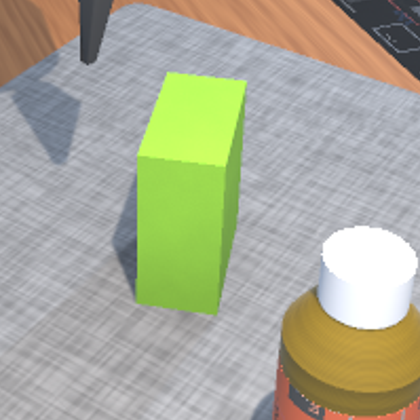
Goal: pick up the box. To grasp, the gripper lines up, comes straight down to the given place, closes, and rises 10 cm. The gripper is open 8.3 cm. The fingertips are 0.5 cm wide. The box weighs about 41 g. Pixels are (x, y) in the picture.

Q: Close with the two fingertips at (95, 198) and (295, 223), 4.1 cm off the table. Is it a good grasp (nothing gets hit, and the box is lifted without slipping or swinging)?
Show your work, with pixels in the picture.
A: Way in: clear.
The fingers overlap it by 3.6 cm from their tips.
Width at the pads: 3.3 cm
Once gripped, the pads press on it head-on.
Weight: about 41 g
Center of mass: (191, 191), 1.5 cm horizontally from the middle of where it's gripped
The pads can hold that.
Answer: Yes.
